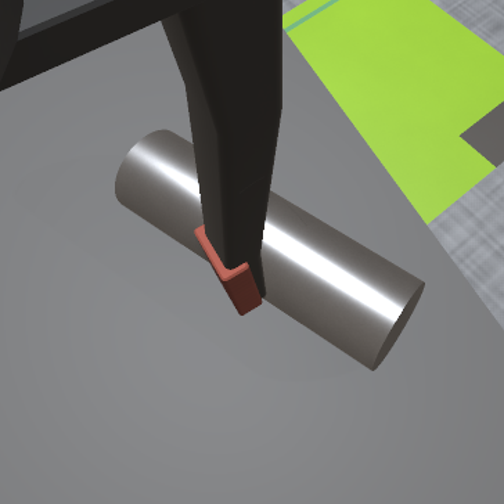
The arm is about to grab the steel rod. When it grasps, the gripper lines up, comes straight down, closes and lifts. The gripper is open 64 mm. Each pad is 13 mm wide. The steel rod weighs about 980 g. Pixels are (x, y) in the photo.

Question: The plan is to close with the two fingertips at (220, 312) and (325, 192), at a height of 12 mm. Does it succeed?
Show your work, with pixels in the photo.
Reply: Way in: clear.
The fingers overlap it by 24 mm from their tips.
Width at the pads: 36 mm
Once gripped, the pads press on it head-on.
Weight: about 980 g
Center of mass: (264, 241), 3 mm horizontally from the middle of where it's gripped
The pads can hold that.
Answer: Yes.
